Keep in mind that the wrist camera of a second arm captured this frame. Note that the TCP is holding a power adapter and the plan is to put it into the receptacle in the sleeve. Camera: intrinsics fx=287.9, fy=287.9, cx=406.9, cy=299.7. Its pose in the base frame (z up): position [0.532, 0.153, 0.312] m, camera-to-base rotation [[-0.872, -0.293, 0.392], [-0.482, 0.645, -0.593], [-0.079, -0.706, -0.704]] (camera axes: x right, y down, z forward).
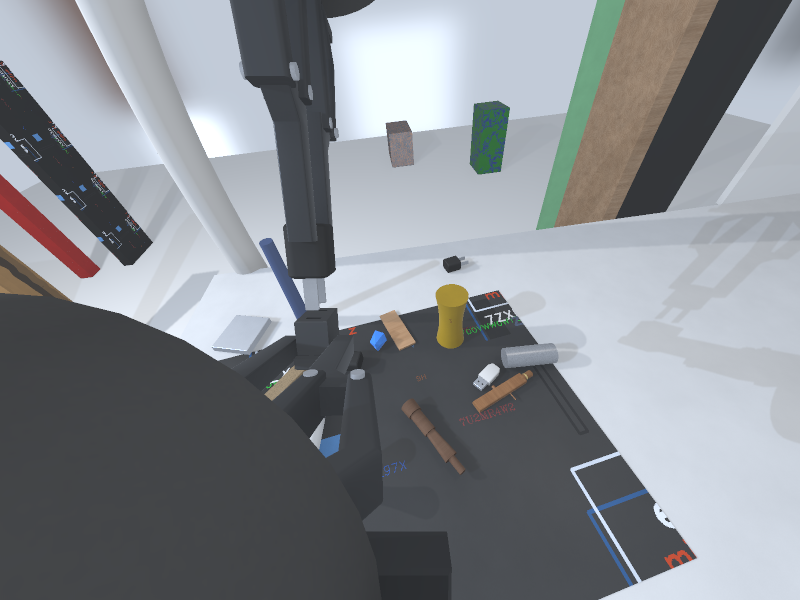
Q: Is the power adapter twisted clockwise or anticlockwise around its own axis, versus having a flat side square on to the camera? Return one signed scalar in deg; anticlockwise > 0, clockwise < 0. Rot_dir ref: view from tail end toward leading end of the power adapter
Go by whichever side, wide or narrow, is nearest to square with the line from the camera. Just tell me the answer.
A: -17

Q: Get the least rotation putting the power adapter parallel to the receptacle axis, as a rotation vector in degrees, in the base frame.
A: [0, 0, 0]

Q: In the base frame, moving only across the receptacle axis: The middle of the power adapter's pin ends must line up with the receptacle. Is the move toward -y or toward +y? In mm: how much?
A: 0.0 mm

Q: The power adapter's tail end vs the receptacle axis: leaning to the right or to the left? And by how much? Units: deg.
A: 0°

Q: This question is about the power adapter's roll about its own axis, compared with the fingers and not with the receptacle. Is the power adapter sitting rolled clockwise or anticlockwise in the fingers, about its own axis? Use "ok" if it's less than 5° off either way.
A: ok

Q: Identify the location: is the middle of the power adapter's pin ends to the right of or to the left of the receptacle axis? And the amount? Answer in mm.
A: 0.0 mm

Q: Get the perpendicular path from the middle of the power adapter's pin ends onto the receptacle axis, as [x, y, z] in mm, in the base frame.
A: [0.0, 0.0, 0.0]

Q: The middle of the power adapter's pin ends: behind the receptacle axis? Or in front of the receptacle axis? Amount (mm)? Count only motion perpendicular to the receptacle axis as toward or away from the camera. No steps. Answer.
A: 0.0 mm

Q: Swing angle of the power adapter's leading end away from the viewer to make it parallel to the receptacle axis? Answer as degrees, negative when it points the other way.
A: 0
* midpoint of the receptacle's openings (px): [317, 314]
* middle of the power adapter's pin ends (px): [316, 306]
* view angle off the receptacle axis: 74°
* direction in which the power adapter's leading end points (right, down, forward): [0.01, 0.97, 0.25]
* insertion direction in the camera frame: [0.01, 0.97, 0.25]

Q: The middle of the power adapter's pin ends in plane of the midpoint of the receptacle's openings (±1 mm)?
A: no
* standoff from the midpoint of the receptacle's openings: 4.0 mm
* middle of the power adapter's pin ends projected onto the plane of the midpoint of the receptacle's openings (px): [317, 314]
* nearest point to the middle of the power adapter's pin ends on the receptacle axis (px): [316, 306]
